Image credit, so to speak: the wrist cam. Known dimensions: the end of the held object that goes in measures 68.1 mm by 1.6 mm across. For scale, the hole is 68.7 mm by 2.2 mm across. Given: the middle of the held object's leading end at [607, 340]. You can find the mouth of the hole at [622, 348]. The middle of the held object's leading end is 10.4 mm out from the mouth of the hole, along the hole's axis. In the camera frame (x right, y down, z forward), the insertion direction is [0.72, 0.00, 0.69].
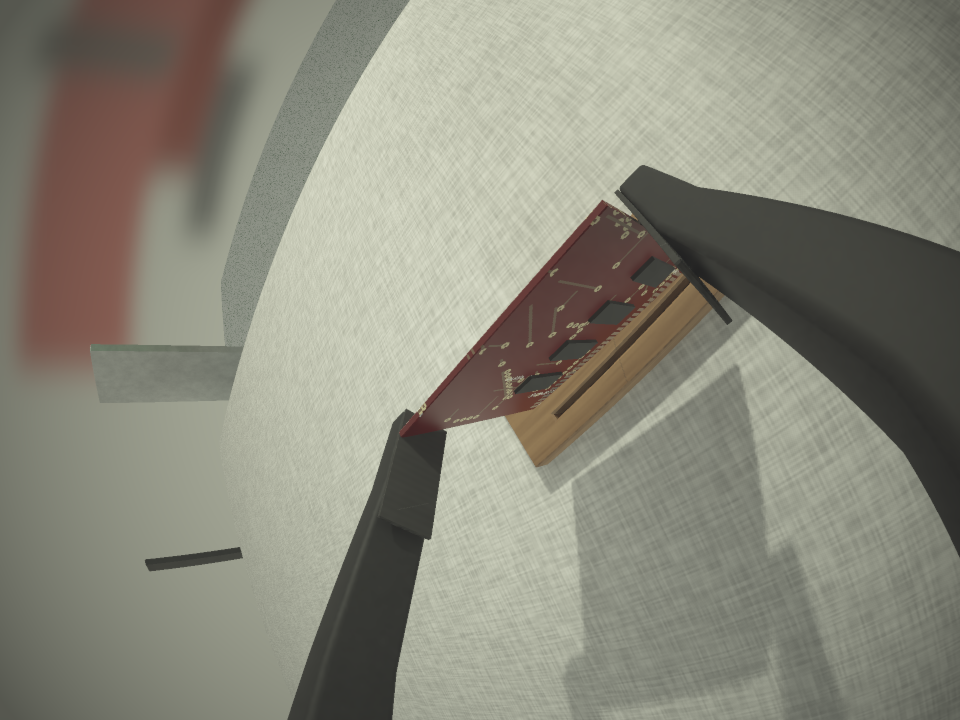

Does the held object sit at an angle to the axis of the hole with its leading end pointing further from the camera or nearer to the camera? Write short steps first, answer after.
Leading end at [607, 340]
50 mm back along its center line: [488, 343]
If it were straight, that would be at [480, 328]
The difference has a component of 8.5 px nearer to the camera
At about 3.69 px/mm, that's 8.5 / 3.69 = 2.3 mm
Its tail end leans asin(2.3 / 50) = 3° that way, so its leading end points further from the camera
=> Further
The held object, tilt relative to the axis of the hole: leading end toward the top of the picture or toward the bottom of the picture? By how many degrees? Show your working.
Leading end at [607, 340]
50 mm back along its center line: [488, 343]
If it were straight, that would be at [480, 328]
The difference has a component of 14.5 px toward the bottom of the picture
At about 5.24 px/mm, that's 14.5 / 5.24 = 2.8 mm
Its tail end leans asin(2.8 / 50) = 3° that way, so its leading end points toward the top of the picture
=> Up, 3°
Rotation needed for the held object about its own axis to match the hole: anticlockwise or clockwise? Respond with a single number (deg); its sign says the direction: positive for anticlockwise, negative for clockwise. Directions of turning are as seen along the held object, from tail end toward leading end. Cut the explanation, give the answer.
4
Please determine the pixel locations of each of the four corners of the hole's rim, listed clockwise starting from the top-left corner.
[695, 264], [700, 270], [557, 418], [554, 413]
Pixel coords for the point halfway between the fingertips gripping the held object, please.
[516, 332]
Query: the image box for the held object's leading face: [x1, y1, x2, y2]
[534, 258, 692, 406]
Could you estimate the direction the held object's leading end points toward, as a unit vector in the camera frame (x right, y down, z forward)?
[0.69, -0.06, 0.72]
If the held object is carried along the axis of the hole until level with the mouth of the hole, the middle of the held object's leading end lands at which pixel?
[623, 342]
